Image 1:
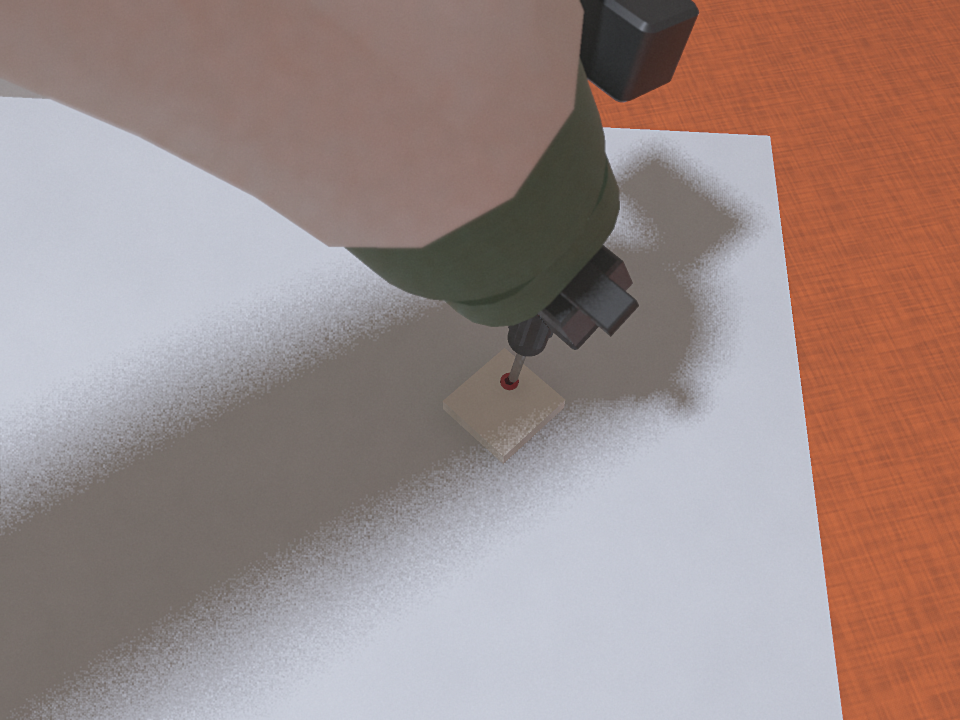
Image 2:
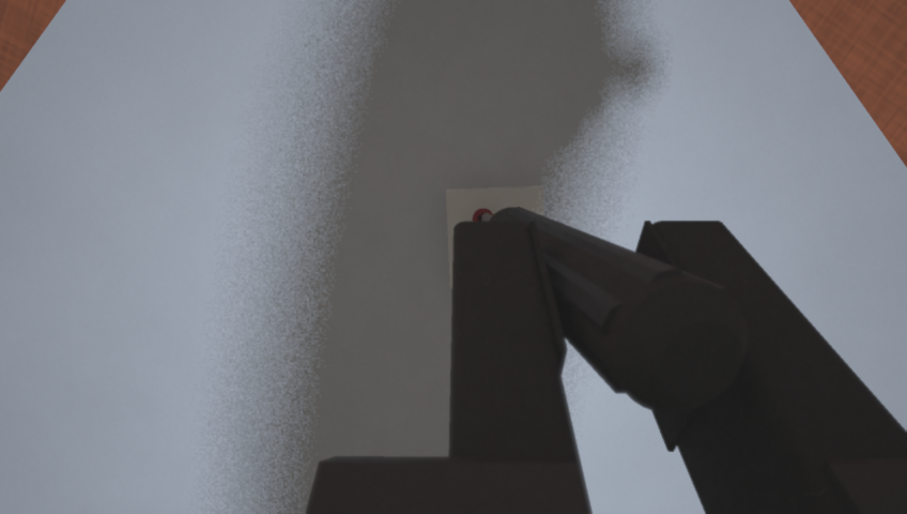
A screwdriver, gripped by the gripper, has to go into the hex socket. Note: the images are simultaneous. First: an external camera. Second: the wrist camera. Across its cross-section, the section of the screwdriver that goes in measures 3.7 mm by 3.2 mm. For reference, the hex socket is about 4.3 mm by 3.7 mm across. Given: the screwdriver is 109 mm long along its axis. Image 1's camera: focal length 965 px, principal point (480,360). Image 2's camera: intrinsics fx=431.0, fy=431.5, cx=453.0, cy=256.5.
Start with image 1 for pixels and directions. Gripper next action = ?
Tilt the screwdriver's rear end 6.6 deg left and 3.8 deg away from the camera, pivoting on its tip. Shift the screwdriver 1.3 mm left. Then guide it straight in.
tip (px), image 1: (512,378)
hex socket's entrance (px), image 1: (509,380)
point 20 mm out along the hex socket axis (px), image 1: (511,355)
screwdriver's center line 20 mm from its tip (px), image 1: (520,356)
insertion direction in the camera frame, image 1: [-0.01, 0.50, 0.86]
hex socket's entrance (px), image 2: (483,219)
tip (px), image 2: (486,217)
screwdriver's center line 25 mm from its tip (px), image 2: (503,228)
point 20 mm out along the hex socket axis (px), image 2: (486,229)
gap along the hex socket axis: 2.0 mm
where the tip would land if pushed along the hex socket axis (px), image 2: (486,216)
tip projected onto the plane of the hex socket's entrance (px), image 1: (512,381)
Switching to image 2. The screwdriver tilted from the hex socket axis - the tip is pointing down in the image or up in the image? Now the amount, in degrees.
1.6 deg down
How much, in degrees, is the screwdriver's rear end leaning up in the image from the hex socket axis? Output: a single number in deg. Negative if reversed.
1.6
